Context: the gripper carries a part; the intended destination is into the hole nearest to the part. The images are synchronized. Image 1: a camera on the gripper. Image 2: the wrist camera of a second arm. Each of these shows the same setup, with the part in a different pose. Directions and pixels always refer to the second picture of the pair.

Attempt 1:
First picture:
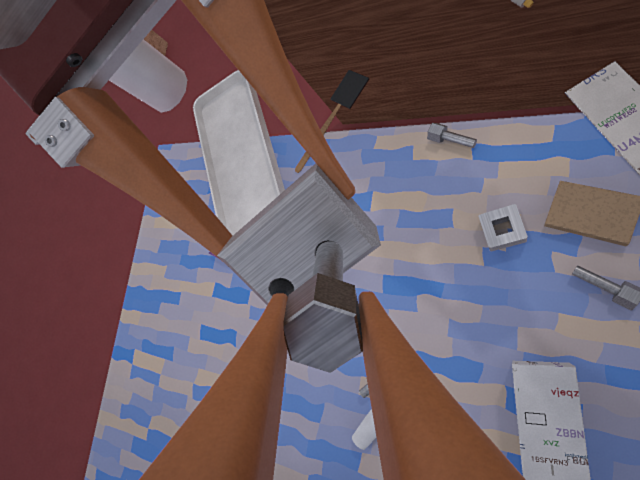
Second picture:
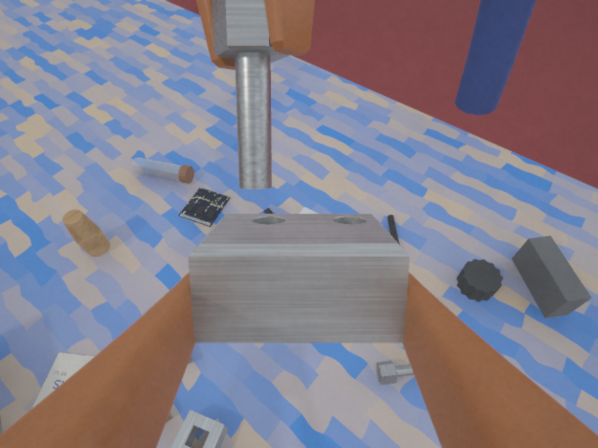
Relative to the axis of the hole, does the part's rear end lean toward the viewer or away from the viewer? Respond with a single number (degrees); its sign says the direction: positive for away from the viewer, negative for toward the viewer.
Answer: 0
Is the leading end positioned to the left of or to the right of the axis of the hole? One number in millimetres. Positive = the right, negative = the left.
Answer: -3.2
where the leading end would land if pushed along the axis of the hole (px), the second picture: x=256, y=221

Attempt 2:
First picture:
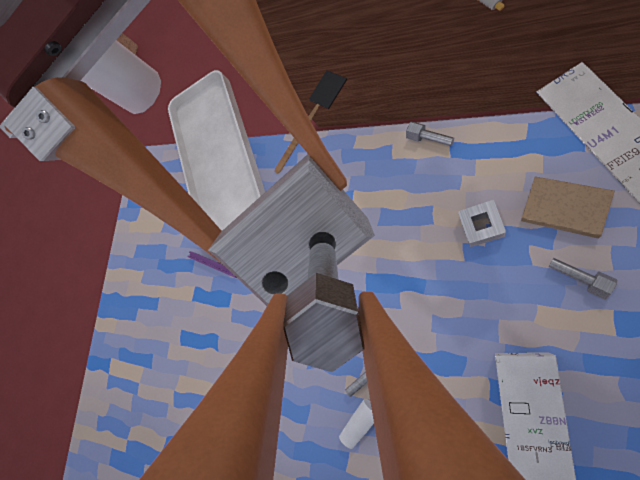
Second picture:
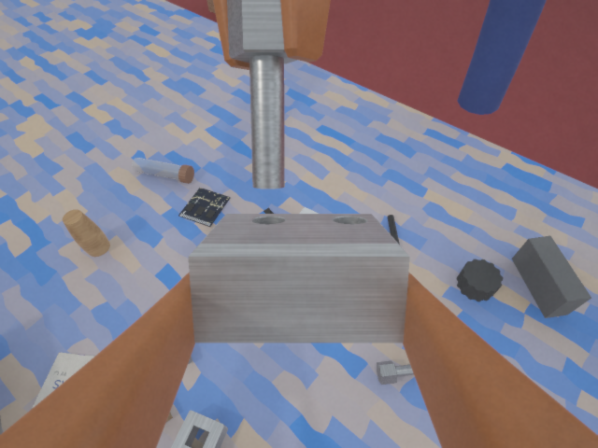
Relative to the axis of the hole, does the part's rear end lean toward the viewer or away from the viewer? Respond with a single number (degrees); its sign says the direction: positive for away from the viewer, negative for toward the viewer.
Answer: 0
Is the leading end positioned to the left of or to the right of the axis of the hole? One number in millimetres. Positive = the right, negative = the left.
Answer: 0.2
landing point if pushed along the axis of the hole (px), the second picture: x=269, y=219
